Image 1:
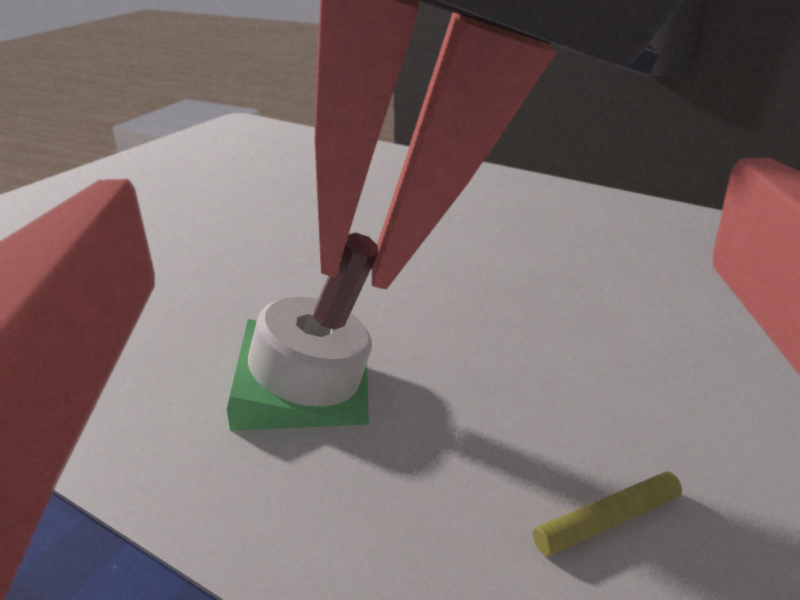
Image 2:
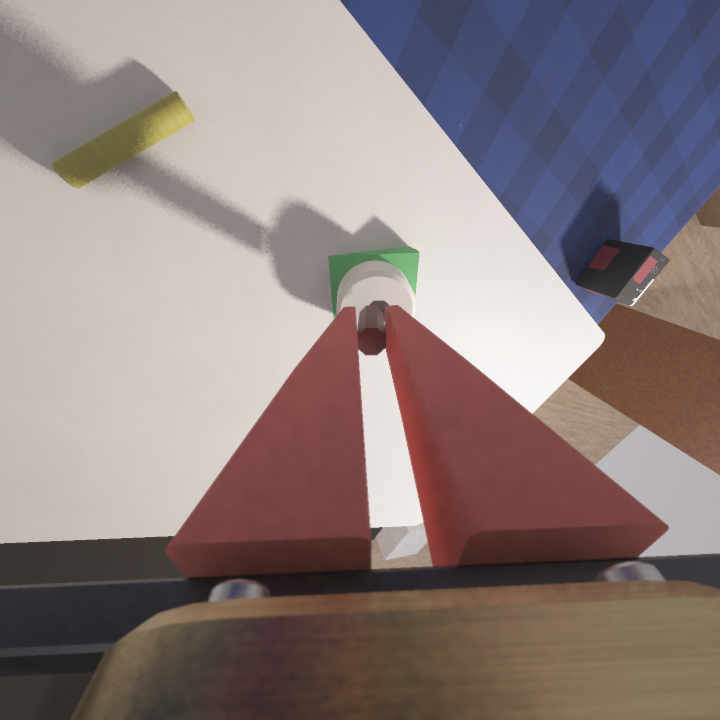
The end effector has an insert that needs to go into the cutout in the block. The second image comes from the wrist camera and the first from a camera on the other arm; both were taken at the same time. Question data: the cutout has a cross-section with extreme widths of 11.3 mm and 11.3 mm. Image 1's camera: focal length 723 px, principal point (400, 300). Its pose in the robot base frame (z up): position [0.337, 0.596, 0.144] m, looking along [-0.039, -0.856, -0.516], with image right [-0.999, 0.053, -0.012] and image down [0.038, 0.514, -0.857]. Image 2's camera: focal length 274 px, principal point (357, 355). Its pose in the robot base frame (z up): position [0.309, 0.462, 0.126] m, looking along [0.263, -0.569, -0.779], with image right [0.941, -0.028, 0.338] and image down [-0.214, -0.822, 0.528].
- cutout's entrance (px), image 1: (314, 325)
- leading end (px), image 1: (329, 317)
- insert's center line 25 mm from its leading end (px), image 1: (356, 256)
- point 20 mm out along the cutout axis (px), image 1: (330, 270)
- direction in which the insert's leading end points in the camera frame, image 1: [-0.37, 0.71, 0.60]
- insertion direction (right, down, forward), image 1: [-0.30, 0.83, 0.48]
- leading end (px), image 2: (371, 316)
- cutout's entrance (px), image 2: (378, 312)
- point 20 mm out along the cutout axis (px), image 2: (383, 334)
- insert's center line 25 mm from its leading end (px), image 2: (371, 337)
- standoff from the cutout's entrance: 4 mm
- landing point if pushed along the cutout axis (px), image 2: (370, 312)
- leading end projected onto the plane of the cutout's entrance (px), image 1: (326, 328)

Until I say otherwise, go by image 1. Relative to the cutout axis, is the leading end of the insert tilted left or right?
left

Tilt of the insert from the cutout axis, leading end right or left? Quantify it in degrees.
left, 5.1°

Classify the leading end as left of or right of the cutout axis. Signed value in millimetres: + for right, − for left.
4

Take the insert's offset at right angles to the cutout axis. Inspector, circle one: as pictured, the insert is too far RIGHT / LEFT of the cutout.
Right

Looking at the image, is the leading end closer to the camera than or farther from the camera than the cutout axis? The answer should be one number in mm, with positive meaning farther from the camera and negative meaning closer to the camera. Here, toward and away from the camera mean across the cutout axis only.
0

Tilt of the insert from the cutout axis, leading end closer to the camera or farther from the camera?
farther

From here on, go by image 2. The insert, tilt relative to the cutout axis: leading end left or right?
right

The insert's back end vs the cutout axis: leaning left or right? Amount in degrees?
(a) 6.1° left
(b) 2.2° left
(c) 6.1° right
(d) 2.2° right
b
